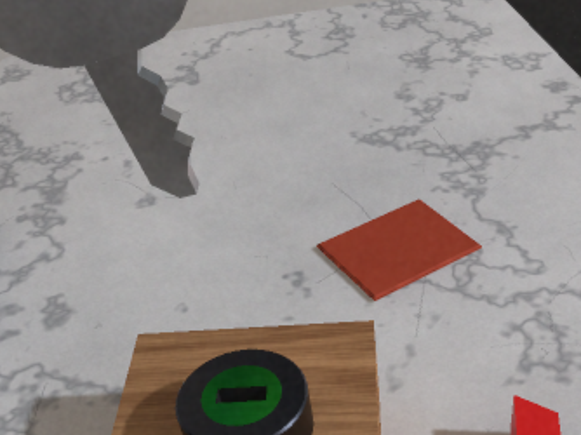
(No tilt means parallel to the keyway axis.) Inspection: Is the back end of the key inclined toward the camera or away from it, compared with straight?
The back end is inclined 5° away from the camera.

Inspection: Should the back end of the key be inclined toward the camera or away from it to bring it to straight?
The back end should be inclined 5° toward the camera.

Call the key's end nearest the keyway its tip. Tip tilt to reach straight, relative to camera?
5° away from the camera.

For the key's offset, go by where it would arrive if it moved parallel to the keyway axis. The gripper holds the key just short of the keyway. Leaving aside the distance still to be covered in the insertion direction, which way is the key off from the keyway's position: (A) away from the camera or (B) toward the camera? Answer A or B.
B

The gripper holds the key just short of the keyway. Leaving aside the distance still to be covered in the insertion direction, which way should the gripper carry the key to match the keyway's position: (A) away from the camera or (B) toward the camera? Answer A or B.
A

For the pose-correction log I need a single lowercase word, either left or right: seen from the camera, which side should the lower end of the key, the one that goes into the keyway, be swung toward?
left
